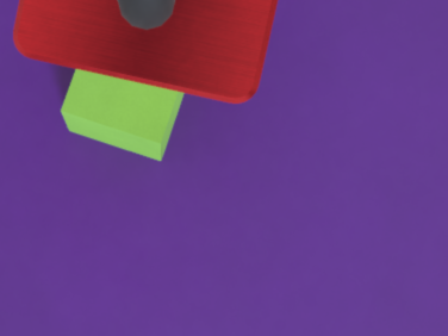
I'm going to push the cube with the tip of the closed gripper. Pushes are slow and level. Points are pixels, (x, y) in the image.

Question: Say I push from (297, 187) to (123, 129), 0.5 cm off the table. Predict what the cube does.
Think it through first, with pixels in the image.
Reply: In the image, it goes mostly left.
The center of mass is at (129, 90). Projected to the push's height, it's at (130, 98).
The push's line passes below the center of mass.
Pushing left, below the center of mass, turns it clockwise.
Answer: It slides, and turns clockwise by about 35° (seen from above).
